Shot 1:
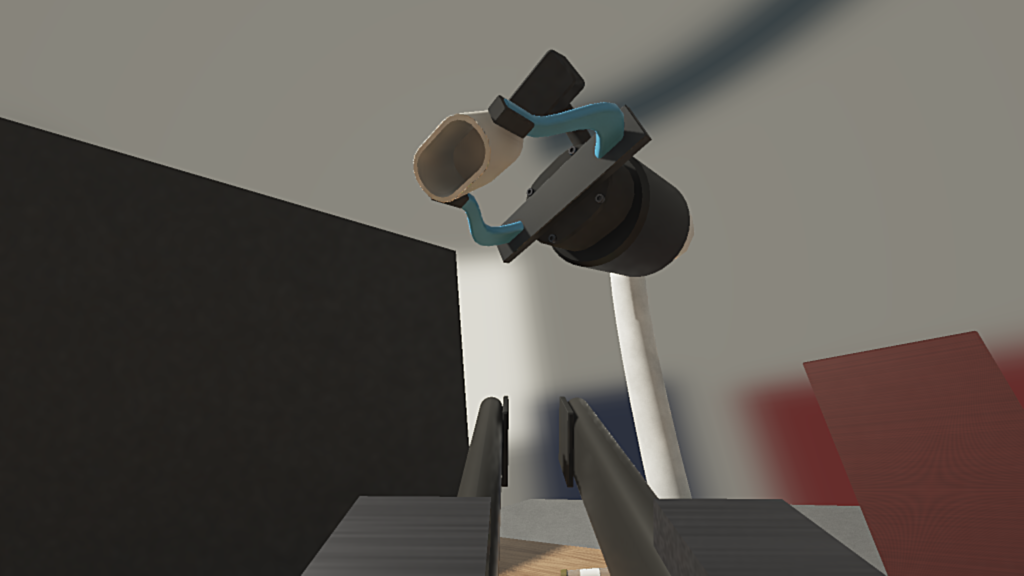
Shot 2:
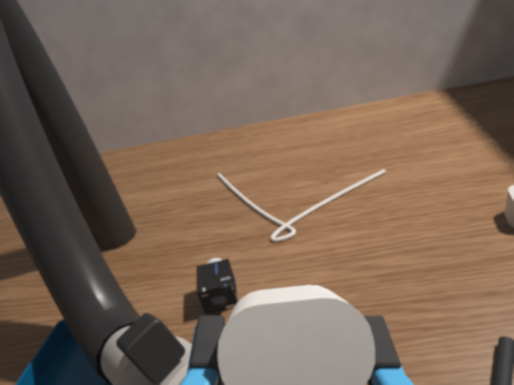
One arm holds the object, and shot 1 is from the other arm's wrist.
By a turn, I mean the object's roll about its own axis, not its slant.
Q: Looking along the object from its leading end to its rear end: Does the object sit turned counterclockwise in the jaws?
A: No

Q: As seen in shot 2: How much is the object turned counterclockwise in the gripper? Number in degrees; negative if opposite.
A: 6.1
